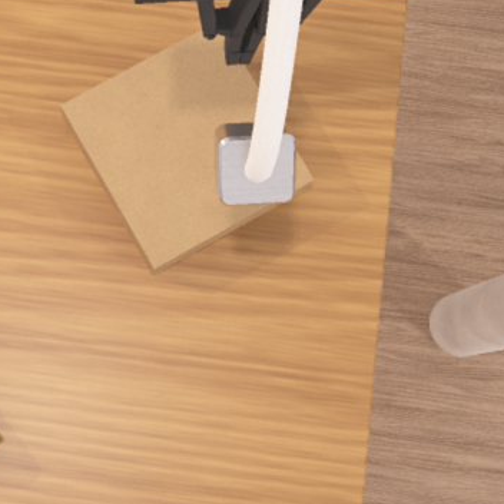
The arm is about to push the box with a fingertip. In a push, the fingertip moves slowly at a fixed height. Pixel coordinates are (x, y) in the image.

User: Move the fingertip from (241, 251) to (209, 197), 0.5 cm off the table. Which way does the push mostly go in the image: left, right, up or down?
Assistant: up

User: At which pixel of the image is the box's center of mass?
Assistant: (185, 148)

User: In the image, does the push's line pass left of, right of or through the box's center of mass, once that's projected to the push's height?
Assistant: Through it

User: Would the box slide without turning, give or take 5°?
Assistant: Yes
